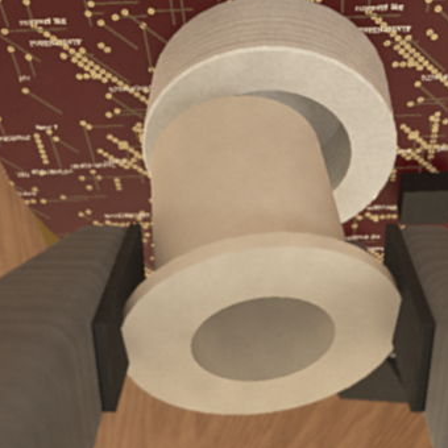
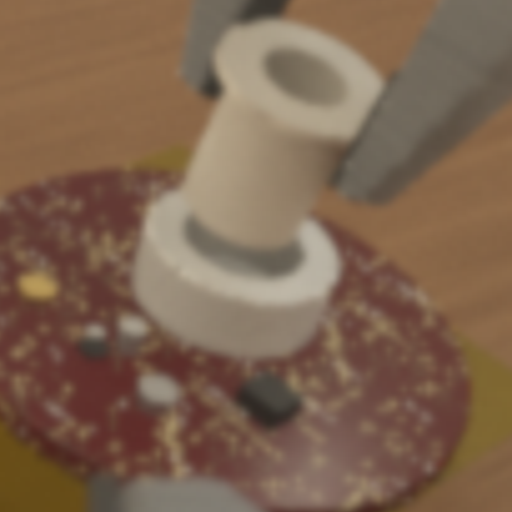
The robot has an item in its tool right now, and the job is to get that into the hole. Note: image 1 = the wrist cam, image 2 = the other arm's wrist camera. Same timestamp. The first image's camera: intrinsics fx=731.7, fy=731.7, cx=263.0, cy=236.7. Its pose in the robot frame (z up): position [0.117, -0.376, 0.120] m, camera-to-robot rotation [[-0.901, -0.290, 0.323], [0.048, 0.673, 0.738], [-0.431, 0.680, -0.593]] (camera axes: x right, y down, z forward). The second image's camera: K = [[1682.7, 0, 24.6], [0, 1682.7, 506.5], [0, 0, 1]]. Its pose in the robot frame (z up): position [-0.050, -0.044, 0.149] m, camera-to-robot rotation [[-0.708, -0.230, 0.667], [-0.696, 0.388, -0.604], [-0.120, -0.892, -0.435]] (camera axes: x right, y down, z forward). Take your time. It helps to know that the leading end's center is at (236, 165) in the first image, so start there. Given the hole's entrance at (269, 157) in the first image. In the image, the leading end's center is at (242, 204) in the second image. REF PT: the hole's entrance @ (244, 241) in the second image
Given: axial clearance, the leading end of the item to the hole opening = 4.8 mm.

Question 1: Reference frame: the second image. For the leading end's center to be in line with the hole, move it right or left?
right

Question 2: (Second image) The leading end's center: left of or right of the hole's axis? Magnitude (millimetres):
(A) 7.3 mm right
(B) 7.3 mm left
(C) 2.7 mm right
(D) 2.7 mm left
D

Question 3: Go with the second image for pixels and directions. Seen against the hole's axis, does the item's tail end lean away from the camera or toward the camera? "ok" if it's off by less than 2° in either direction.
toward

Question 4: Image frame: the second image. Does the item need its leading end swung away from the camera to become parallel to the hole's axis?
no

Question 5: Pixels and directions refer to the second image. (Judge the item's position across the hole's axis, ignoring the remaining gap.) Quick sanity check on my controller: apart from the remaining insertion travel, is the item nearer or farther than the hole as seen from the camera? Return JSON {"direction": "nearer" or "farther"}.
{"direction": "farther"}
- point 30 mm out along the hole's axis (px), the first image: (269, 312)
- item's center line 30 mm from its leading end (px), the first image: (261, 329)
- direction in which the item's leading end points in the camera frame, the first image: [-0.13, -0.73, 0.67]
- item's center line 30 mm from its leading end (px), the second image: (301, 84)
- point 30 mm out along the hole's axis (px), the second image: (289, 111)
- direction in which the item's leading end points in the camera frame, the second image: [-0.28, 0.62, 0.73]
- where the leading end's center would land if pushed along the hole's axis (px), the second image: (235, 224)
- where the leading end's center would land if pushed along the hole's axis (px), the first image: (237, 144)
